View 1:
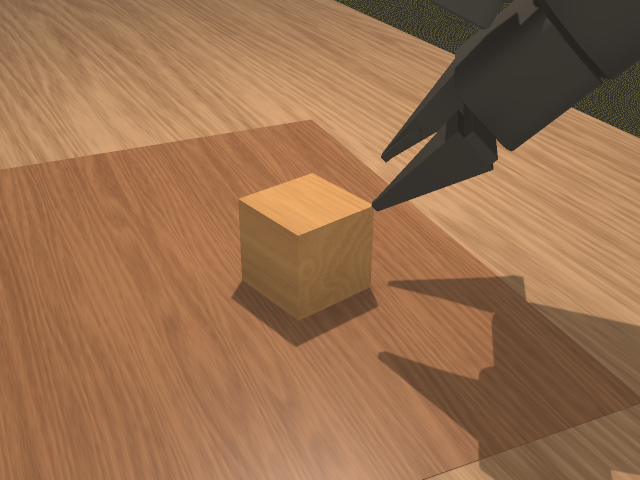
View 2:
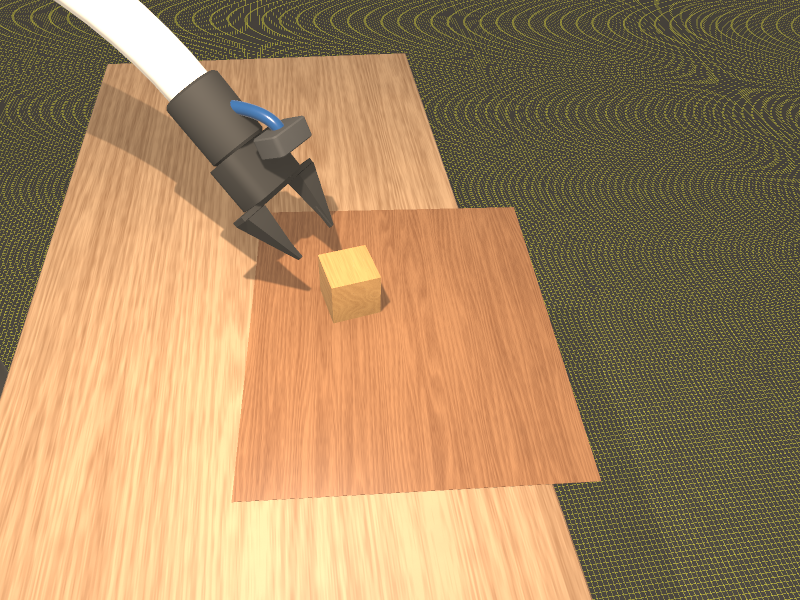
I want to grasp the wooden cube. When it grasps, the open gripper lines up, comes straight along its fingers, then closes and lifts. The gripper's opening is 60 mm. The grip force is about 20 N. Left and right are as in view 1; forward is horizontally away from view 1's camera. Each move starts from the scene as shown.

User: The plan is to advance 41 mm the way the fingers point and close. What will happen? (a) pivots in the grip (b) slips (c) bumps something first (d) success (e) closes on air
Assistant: b

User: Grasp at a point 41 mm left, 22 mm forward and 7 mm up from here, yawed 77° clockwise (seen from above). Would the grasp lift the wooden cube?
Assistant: No.

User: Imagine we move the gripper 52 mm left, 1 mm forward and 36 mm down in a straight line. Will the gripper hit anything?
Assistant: Yes.

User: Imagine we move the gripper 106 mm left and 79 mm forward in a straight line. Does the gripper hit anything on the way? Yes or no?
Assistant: No
